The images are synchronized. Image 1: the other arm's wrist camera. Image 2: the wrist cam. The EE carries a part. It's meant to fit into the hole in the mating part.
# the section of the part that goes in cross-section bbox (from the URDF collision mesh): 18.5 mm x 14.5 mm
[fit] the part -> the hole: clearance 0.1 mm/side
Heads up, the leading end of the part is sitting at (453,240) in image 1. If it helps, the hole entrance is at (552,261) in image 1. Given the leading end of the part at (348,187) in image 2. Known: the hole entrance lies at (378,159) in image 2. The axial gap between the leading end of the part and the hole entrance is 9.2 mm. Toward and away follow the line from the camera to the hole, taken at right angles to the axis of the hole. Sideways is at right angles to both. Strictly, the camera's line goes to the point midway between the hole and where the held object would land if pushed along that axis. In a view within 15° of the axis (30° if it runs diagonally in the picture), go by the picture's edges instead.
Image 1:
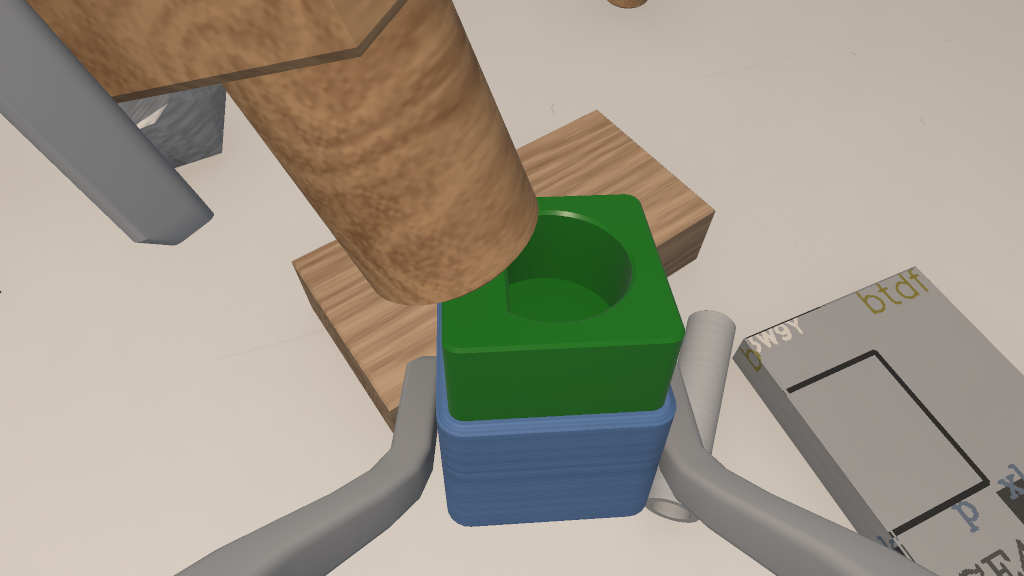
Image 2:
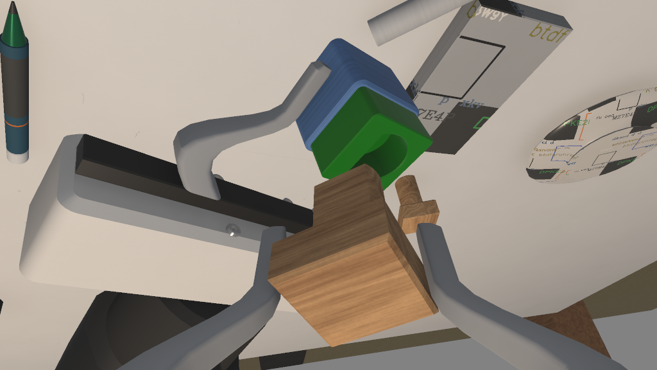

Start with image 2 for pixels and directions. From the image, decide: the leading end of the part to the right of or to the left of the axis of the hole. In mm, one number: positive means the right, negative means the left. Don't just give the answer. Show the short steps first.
Leading end at (348,187), hole at (378,159)
Gap along the axis ≈ 9.2 mm
Pushed straight in, it lands at (337,163)
Its miss has a component of 38.7 px to the left
Scale that way ≈ 3.45 px/mm
Offset = 38.7 / 3.45 = 11.2 mm
=> -11.2

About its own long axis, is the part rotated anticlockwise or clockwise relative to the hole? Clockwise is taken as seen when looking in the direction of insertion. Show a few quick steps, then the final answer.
Across its leading end, its midline runs from (321,198) to (375,174)
Matched to the hole, that would run from (329,206) to (367,166)
So it's rolled about 25° clockwise
=> Clockwise

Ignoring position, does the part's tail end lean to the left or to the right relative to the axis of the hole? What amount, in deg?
10 deg left

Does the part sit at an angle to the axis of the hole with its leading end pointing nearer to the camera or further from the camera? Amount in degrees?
18 deg further

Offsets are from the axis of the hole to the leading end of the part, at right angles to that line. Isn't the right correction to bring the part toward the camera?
No

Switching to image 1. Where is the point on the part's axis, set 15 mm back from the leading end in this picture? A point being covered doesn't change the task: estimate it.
(381,114)

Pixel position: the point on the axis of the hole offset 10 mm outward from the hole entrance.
(557,192)

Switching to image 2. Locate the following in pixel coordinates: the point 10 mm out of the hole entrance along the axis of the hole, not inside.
(391,183)

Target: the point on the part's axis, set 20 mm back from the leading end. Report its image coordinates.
(351,238)

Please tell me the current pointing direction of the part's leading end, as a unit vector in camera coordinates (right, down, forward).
[-0.01, -0.59, 0.80]

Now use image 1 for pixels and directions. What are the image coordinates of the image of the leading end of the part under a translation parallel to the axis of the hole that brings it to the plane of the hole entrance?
(457,304)

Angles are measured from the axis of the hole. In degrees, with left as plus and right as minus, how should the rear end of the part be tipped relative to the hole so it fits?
-21°

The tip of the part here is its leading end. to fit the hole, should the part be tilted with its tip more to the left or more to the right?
left

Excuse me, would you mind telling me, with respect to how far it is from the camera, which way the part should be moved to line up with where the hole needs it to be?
Farther from the camera

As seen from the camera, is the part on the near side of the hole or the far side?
near
